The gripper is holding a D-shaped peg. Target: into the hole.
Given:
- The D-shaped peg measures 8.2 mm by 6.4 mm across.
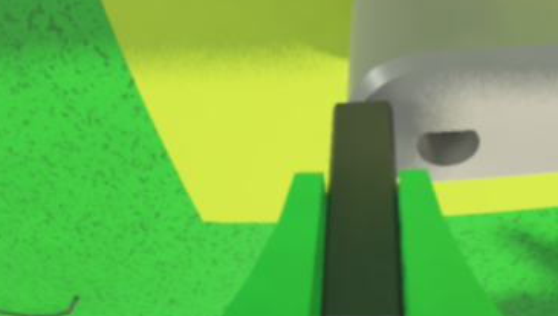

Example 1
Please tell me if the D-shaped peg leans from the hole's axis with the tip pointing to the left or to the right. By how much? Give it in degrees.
Left, 1°

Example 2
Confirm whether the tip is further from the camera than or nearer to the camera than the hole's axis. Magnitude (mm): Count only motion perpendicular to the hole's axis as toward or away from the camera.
Nearer, 8.6 mm
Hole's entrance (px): (448, 145)
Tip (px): (362, 114)
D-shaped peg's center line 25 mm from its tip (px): (362, 285)
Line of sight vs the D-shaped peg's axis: 43°
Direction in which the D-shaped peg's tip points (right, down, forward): [0.00, -0.64, 0.77]
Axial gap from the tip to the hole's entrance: 1.5 mm
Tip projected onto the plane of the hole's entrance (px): (362, 107)
